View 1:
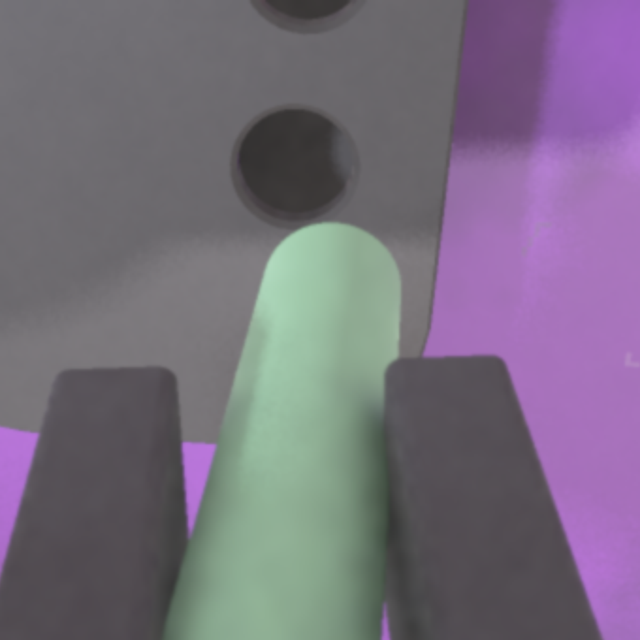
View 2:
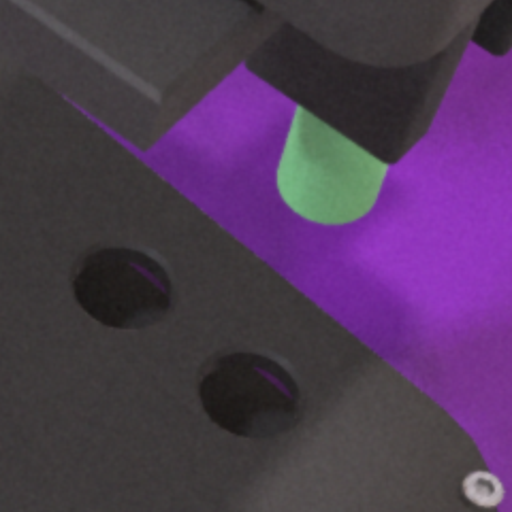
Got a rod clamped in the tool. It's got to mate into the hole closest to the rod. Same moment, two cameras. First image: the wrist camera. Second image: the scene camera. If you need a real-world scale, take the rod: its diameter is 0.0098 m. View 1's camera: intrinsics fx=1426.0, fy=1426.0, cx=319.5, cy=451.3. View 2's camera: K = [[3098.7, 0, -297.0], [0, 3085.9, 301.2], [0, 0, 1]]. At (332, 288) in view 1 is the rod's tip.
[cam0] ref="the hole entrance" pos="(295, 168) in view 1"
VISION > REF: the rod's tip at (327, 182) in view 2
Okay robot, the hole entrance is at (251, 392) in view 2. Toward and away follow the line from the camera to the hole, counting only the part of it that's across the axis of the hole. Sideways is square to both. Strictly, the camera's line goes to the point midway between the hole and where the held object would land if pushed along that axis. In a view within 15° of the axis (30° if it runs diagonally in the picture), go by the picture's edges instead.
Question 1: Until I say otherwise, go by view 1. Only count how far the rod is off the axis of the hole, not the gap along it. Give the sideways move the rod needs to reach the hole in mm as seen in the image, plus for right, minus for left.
-3.4 mm

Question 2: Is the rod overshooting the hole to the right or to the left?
right

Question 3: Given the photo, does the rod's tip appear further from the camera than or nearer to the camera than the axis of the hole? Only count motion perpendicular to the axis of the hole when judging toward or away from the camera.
nearer

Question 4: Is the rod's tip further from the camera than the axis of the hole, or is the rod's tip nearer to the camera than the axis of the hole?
nearer

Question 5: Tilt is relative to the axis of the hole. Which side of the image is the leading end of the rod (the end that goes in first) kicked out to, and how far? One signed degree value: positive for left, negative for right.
-3°
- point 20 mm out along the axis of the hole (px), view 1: (288, 247)
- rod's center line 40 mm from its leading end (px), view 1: (277, 616)
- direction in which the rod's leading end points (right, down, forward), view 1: [0.07, -0.48, 0.88]
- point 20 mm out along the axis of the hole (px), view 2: (292, 285)
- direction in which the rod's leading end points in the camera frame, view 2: [-0.01, 0.52, 0.85]
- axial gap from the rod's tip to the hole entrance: 32.5 mm
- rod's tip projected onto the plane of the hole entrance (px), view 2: (257, 362)
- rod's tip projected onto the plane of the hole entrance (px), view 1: (333, 150)

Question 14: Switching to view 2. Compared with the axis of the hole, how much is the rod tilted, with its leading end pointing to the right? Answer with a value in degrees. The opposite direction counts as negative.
2
